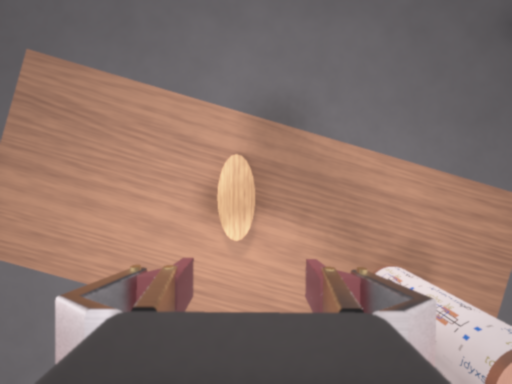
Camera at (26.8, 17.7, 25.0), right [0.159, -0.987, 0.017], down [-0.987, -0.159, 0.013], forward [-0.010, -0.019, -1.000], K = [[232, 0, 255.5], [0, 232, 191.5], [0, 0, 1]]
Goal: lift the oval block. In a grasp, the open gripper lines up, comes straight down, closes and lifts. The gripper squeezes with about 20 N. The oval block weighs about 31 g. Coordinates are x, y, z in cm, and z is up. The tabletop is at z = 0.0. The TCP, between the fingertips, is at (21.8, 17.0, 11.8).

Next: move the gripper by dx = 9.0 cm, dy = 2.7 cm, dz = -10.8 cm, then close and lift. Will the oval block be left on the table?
Yes

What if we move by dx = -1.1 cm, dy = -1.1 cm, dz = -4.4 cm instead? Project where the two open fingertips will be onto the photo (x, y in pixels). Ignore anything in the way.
(220, 271) and (304, 272)

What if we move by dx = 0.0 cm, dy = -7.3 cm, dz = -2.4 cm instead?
(309, 280) and (402, 280)
